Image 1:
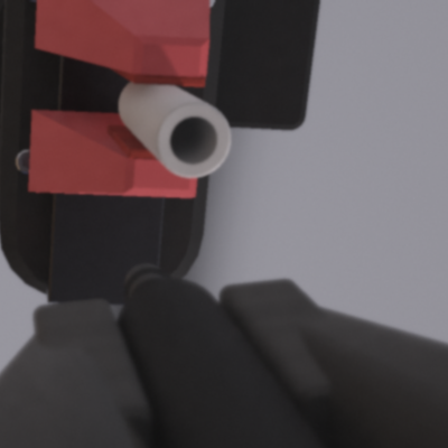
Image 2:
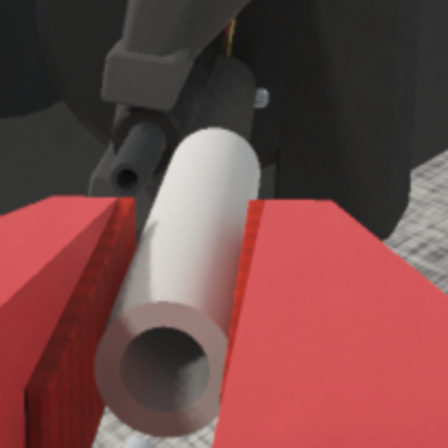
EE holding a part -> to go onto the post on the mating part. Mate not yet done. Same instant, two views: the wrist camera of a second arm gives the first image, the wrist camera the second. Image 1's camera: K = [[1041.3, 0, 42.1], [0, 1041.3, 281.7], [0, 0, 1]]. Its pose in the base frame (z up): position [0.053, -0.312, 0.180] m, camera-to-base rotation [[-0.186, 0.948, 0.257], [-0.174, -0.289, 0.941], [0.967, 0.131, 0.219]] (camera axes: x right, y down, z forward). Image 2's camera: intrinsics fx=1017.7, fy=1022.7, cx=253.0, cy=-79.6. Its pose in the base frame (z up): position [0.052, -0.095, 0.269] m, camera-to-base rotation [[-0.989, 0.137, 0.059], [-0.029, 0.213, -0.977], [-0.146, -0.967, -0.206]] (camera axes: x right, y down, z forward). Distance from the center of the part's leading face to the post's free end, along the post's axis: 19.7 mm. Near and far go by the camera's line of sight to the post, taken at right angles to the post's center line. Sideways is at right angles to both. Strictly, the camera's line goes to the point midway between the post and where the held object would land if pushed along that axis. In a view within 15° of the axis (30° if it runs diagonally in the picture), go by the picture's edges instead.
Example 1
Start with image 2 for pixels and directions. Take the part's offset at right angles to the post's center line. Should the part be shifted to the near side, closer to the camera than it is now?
No
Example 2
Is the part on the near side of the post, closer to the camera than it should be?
Yes
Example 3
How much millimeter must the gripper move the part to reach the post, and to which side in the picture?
9 mm to the left
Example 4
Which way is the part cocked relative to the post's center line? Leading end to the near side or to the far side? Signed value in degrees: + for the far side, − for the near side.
0.2
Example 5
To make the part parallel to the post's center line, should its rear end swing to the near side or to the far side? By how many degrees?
0.2° to the far side
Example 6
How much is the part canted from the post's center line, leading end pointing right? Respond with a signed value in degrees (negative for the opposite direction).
0.0
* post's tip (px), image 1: (144, 283)
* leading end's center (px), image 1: (193, 140)
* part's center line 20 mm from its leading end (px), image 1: (167, 120)
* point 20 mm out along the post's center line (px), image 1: (121, 239)
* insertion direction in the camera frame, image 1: [0.05, 0.27, -0.96]
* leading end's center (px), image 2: (215, 171)
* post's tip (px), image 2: (127, 179)
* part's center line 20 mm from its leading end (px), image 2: (195, 250)
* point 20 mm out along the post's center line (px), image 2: (94, 244)
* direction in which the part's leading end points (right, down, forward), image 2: [0.05, -0.08, 1.00]
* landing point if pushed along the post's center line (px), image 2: (228, 118)
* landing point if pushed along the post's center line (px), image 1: (229, 167)
